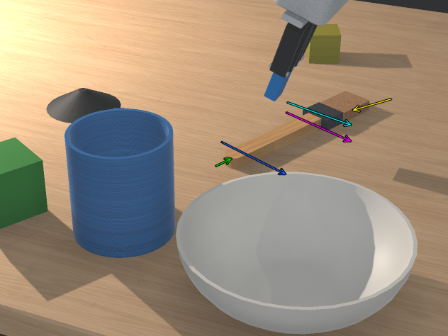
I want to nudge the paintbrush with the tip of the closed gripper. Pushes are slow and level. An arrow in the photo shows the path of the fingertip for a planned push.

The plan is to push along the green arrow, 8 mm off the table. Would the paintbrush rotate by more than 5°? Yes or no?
No
